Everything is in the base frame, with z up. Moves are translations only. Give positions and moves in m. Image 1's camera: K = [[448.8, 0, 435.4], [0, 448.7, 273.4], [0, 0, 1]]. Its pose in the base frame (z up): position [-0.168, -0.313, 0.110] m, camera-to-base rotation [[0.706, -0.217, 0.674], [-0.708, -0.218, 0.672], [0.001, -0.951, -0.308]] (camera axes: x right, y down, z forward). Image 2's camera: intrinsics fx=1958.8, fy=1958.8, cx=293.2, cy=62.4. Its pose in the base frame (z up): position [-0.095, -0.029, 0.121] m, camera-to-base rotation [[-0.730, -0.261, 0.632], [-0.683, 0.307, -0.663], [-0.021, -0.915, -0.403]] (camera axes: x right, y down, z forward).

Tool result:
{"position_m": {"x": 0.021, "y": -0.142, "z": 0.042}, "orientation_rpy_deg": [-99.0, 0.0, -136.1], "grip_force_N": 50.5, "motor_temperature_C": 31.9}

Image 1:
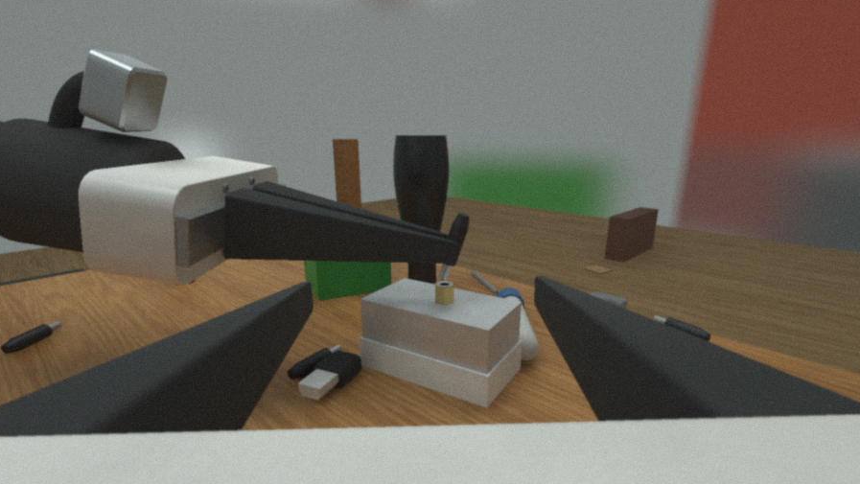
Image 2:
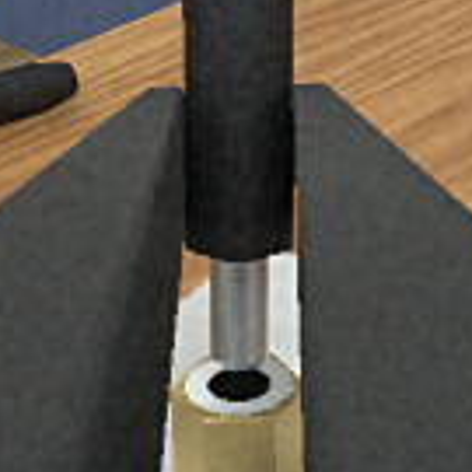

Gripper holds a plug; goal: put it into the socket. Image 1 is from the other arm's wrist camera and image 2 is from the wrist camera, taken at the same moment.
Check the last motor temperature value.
31.9 C

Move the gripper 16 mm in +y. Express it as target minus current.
{"x": 0.000, "y": 0.016, "z": 0.000}
